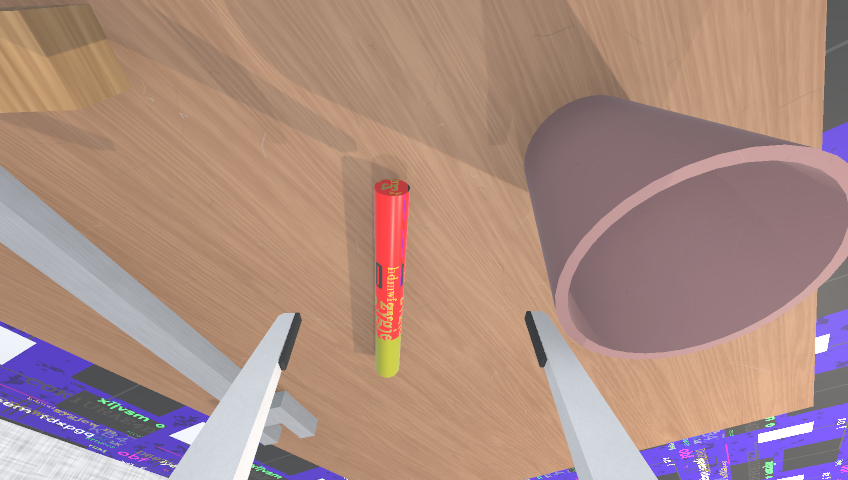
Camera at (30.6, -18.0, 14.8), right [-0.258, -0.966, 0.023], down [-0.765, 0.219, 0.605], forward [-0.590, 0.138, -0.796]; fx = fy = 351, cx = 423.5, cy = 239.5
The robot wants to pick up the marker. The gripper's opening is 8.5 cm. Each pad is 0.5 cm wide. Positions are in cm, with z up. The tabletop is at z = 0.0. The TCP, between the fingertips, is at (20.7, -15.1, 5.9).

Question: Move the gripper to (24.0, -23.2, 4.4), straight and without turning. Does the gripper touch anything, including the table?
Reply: Yes.

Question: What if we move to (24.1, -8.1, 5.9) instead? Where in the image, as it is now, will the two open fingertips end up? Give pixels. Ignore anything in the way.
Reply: (67, 290) and (315, 289)
